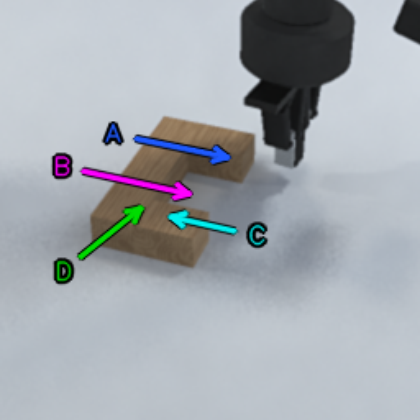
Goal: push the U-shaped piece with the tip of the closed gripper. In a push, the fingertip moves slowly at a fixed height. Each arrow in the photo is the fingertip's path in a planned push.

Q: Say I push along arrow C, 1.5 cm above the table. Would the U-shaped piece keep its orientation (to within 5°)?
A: No.
